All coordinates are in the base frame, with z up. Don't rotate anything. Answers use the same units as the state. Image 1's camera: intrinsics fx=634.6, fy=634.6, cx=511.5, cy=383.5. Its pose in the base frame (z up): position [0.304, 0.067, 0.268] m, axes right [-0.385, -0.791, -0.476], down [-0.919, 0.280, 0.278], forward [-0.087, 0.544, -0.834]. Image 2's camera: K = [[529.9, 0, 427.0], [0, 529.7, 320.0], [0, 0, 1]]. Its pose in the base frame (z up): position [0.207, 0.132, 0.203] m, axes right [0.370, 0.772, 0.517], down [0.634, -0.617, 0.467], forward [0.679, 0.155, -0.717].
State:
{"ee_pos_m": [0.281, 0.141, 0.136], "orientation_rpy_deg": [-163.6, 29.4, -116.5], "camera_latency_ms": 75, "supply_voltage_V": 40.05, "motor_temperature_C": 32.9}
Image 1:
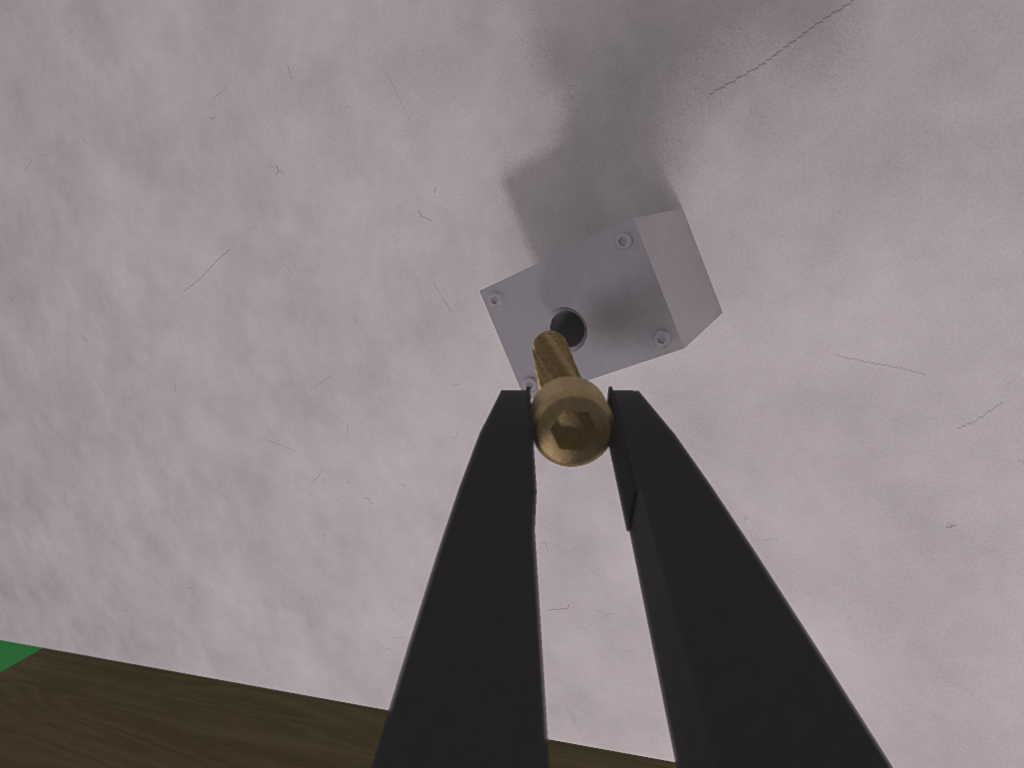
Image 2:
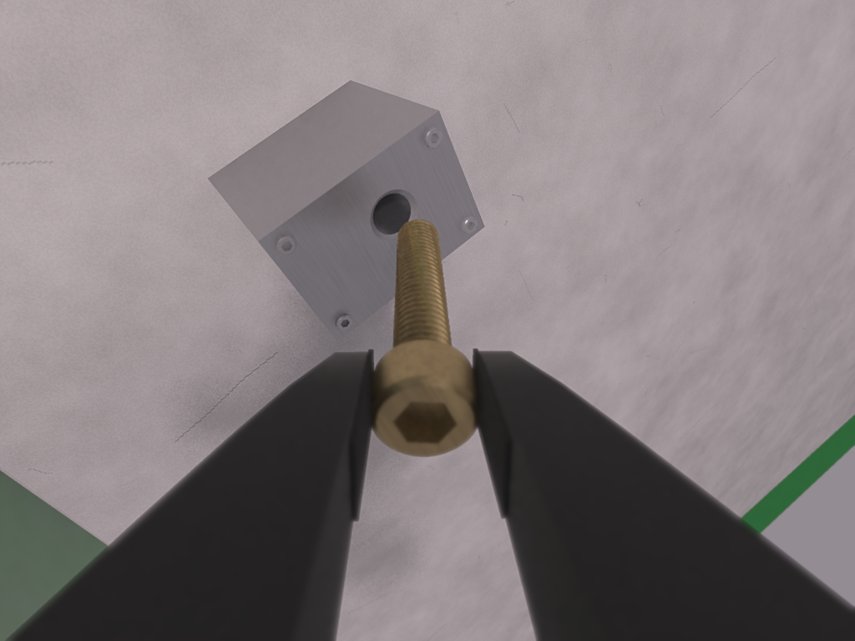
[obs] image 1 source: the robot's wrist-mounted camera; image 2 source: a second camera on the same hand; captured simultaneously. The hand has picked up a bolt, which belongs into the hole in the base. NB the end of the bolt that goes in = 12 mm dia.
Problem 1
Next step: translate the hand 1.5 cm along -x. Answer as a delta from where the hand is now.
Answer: [-0.015, 0.000, 0.000]

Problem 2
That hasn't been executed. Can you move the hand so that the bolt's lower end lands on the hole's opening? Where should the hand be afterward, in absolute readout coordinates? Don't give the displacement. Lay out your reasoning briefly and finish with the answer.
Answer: Now at [0.281, 0.141, 0.136]
Move by [0.002, 0.003, -0.020]
x: 0.281 + 0.002 = 0.283
y: 0.141 + 0.003 = 0.144
z: 0.136 - 0.020 = 0.116
Answer: [0.283, 0.144, 0.116]
